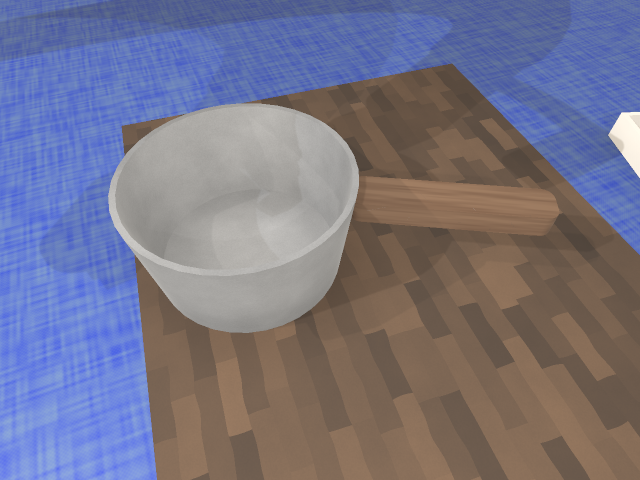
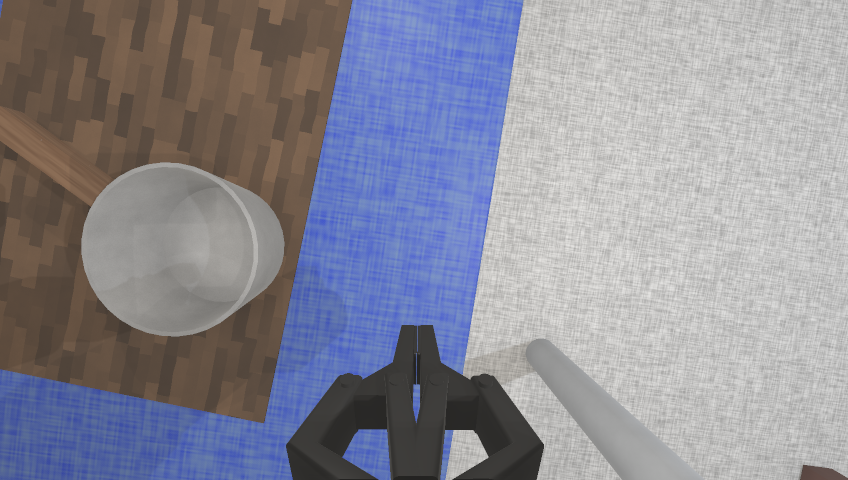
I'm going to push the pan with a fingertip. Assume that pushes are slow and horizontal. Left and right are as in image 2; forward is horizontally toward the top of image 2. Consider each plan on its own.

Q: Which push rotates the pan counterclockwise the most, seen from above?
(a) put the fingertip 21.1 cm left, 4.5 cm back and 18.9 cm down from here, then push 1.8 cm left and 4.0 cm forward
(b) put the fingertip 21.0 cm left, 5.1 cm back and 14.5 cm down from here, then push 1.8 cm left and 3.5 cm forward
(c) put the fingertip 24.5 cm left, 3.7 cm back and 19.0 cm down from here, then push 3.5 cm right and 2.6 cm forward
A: (c)

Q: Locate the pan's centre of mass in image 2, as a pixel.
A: [200, 242]
